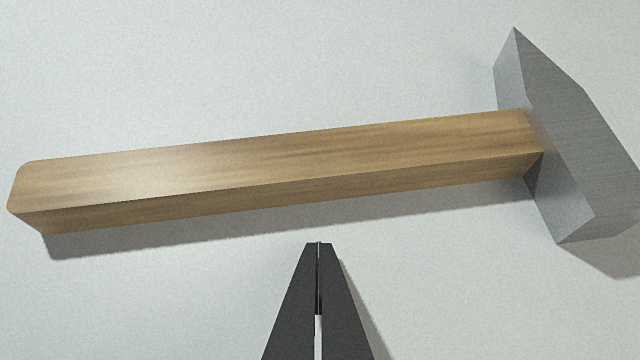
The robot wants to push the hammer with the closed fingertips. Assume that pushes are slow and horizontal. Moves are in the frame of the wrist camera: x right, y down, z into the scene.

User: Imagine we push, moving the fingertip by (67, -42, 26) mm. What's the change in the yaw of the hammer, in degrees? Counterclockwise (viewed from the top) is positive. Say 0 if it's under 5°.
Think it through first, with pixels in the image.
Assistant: The push goes from (318, 248) to (447, 159).
In the image, it goes mostly right.
The center of mass is at (525, 144). Projected to the push's height, it's at (517, 155).
The push's line passes above the center of mass.
Pushing right, above the center of mass, turns it clockwise.
Answer: -13

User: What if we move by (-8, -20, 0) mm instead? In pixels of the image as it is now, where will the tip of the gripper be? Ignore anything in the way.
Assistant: (300, 205)

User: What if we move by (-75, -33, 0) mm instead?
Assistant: (153, 176)

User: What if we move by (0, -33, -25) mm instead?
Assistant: (318, 173)
